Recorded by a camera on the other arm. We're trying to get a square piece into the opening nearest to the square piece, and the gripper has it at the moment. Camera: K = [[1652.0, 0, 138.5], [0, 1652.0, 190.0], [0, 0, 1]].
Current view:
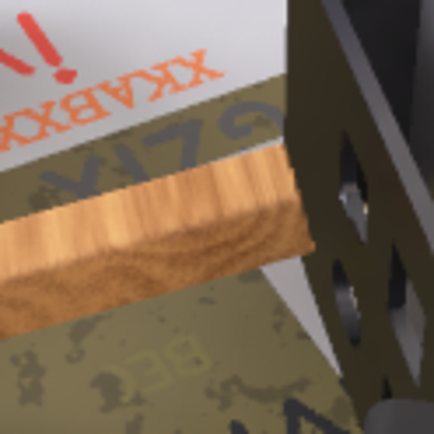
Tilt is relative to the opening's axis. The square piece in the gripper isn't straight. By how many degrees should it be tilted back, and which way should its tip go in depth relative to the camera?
10°, tip away from the camera
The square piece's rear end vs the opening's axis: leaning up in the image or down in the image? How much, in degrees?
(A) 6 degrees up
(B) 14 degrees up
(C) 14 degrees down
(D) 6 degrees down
D
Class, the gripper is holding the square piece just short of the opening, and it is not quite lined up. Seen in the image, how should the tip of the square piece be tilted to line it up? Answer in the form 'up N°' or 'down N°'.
down 6°
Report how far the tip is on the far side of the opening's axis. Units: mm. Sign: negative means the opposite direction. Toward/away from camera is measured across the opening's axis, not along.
0.7
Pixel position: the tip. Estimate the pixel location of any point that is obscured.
(299, 197)
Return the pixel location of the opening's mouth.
(353, 187)
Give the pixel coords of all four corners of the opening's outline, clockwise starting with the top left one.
(342, 124), (368, 185), (363, 250), (339, 189)
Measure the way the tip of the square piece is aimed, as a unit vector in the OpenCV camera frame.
[0.96, -0.27, -0.07]
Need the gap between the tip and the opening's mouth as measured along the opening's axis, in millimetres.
7.3 mm
